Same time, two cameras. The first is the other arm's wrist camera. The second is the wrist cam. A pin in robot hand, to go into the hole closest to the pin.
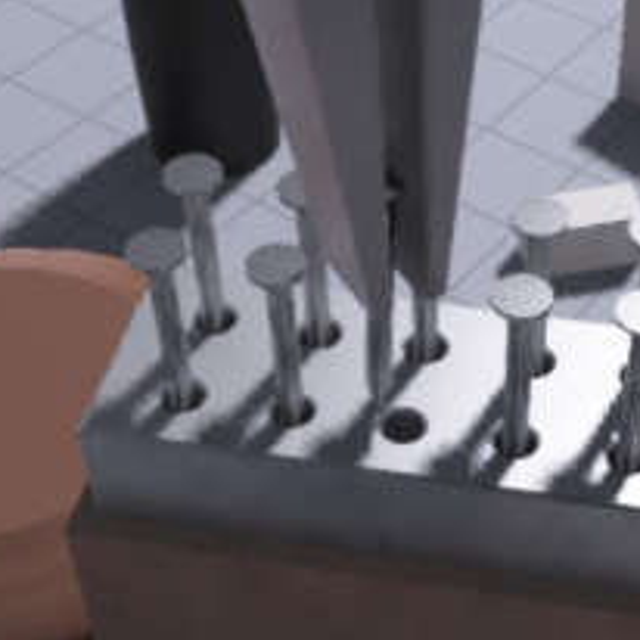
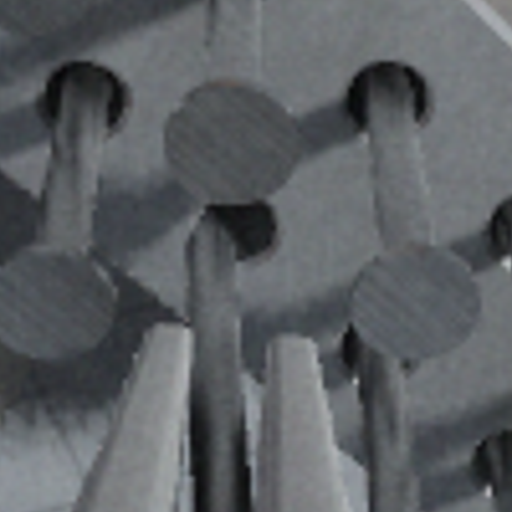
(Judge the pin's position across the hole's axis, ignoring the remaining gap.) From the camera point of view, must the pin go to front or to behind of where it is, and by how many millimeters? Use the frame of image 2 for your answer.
To behind, 2.7 mm
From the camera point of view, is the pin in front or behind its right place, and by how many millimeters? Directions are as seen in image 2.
In front, 2.7 mm
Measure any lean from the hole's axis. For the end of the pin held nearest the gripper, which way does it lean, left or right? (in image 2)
right
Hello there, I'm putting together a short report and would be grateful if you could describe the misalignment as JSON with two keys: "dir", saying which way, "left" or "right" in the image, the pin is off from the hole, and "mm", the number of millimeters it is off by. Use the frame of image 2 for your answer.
{"dir": "left", "mm": 2.2}
